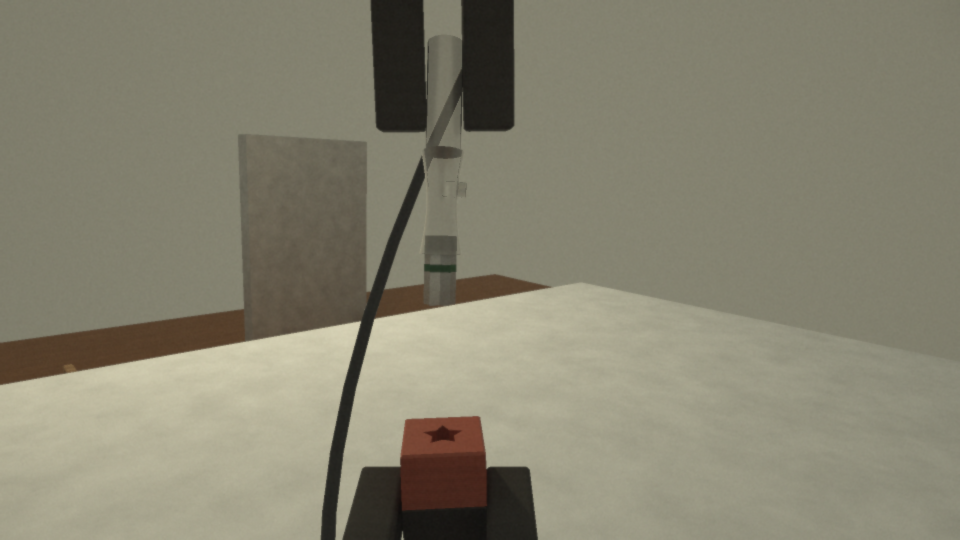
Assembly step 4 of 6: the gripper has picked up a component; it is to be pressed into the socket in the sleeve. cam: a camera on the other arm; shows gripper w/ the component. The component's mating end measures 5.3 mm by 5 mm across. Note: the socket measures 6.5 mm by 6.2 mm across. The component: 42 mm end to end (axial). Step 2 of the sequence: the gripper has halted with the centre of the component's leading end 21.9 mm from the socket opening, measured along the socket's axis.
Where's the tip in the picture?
(439, 304)

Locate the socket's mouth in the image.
(443, 434)

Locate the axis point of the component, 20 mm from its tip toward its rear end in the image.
(442, 181)

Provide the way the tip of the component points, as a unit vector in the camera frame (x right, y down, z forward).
[-0.03, 1.00, 0.04]

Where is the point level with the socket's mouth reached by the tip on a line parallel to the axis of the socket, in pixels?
(442, 430)

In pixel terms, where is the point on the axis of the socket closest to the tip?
(439, 307)

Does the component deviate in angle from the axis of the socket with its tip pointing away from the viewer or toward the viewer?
toward

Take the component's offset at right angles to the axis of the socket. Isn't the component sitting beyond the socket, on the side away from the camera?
Yes

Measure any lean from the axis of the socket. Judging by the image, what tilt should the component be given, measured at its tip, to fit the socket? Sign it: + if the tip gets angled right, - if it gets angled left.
3°

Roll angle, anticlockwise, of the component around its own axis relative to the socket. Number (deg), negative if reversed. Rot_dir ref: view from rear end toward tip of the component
0
